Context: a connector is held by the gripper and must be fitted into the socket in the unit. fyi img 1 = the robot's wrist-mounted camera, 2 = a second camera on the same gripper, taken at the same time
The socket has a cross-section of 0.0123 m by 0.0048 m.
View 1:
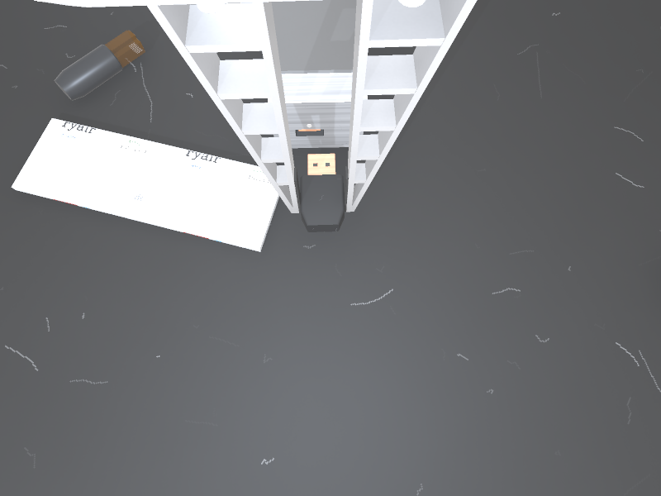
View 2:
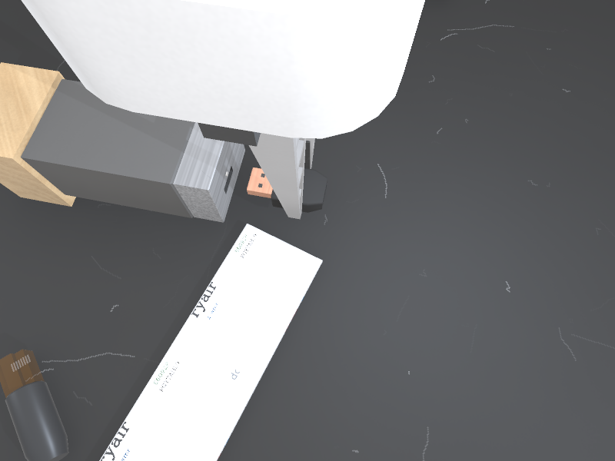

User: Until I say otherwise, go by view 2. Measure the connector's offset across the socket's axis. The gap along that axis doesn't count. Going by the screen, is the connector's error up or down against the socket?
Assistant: The error is up on the screen.
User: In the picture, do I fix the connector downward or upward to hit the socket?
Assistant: Fix it downward in the picture.
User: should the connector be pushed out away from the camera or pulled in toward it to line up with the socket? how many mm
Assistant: pulled in toward the camera, 8.1 mm
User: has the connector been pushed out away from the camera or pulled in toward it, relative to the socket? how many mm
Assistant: pushed out away from the camera, 8.1 mm
